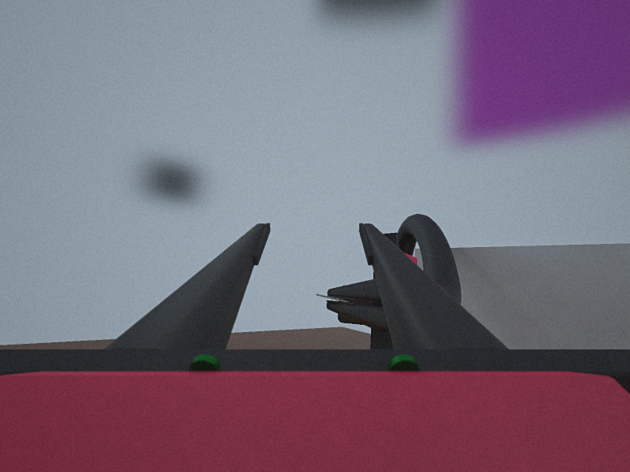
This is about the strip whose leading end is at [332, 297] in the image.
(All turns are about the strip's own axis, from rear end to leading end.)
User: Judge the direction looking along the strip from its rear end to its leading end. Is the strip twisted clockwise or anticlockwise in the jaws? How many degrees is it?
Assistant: anticlockwise, 9°
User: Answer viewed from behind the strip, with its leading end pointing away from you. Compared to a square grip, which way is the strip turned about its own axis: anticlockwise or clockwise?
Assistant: anticlockwise
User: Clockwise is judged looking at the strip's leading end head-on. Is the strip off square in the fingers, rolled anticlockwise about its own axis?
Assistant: no
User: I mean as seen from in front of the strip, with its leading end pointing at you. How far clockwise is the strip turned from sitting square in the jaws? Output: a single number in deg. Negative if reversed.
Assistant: 9
